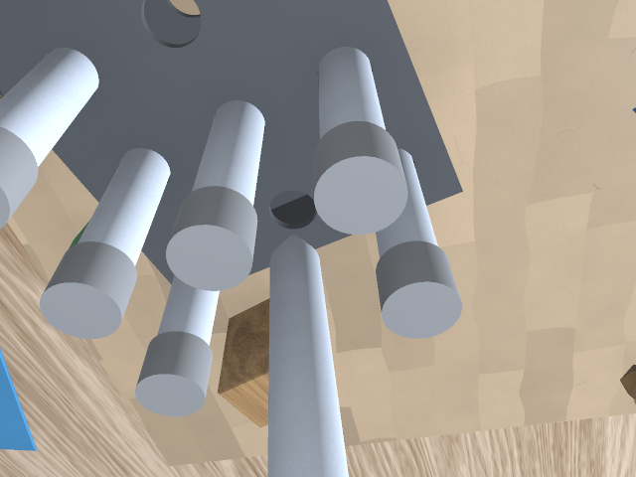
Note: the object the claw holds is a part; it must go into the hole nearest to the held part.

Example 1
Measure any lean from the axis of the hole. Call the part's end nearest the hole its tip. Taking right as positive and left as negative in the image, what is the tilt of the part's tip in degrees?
-3°

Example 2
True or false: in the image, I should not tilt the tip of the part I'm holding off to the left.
True

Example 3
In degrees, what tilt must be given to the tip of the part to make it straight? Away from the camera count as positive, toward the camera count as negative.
-8°

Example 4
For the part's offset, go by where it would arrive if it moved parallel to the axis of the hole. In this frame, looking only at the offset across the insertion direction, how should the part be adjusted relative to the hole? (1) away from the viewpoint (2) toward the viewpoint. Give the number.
2

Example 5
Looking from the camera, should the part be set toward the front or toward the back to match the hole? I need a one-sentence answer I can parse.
It should be set toward the front.

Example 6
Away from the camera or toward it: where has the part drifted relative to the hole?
Away from it
